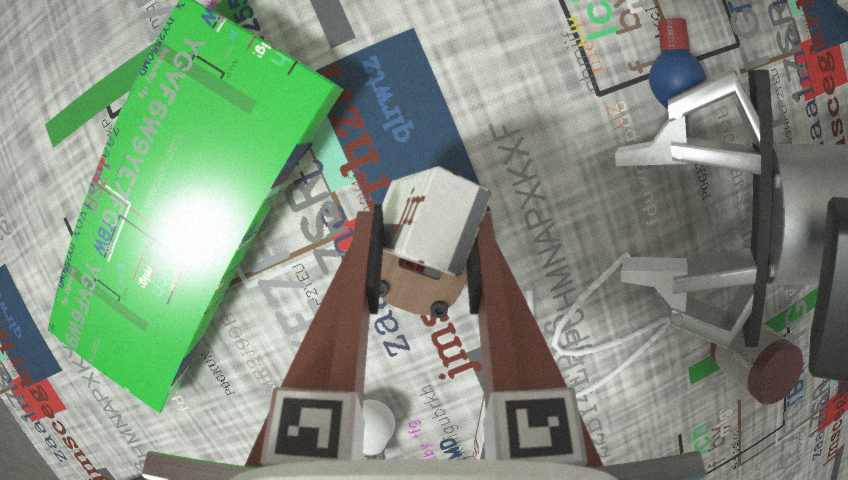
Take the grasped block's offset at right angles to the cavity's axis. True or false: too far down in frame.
False

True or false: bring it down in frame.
True

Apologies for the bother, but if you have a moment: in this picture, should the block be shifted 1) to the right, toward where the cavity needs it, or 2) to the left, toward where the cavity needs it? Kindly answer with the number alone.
1

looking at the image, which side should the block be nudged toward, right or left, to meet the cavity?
right

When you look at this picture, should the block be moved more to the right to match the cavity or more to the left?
right

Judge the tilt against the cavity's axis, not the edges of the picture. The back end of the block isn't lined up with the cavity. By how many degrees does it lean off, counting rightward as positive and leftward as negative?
+15°

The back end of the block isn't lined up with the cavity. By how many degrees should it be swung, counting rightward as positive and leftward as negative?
-15°

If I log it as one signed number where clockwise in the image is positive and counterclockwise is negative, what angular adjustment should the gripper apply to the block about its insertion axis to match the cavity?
-3°

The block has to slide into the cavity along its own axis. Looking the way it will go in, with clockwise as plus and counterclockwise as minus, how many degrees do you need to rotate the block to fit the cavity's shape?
-3°

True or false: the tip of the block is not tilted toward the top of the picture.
True

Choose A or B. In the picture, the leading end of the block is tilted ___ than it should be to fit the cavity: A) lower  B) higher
A

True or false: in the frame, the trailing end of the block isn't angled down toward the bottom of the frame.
True

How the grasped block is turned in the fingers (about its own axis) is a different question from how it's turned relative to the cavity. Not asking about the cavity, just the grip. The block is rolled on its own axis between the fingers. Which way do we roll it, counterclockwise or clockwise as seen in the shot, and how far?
Counterclockwise, 22°

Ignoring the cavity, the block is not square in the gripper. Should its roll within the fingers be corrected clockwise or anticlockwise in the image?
Anticlockwise

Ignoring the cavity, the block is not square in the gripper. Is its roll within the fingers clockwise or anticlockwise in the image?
Clockwise
